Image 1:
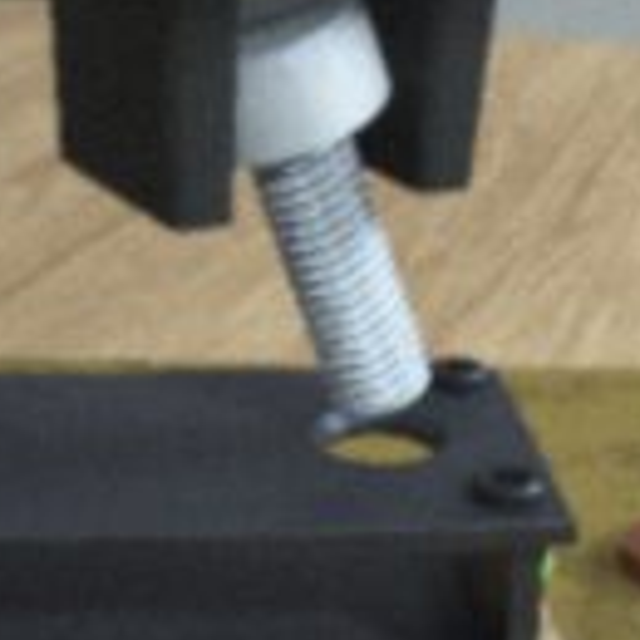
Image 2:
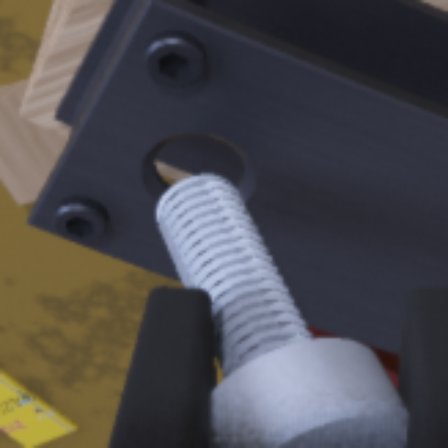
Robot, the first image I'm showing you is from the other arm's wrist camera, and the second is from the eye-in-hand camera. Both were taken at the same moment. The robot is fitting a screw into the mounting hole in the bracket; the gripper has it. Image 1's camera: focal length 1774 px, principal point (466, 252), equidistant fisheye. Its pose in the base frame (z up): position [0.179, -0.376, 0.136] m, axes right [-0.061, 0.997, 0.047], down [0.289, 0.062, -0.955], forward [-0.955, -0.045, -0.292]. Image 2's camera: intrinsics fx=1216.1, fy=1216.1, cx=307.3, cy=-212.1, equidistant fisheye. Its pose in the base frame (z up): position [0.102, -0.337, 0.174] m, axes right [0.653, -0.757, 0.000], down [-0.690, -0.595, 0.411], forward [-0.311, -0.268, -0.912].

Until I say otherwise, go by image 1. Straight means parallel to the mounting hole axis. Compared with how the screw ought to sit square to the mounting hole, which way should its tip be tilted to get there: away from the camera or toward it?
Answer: Toward it
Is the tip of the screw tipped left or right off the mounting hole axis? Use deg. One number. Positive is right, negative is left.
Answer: 18
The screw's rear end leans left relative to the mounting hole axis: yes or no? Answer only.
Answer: Yes
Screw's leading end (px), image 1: (380, 387)
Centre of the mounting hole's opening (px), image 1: (379, 434)
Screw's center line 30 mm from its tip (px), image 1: (286, 116)
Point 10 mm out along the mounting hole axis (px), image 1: (383, 338)
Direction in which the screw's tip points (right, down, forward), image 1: [0.26, 0.84, 0.48]
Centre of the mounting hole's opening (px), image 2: (198, 176)
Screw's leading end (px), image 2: (196, 204)
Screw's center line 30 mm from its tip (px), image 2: (290, 401)
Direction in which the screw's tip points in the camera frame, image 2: [-0.37, -0.39, 0.84]
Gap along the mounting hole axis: 5 mm
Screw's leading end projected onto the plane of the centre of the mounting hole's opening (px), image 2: (199, 176)
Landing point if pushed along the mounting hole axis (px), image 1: (379, 434)
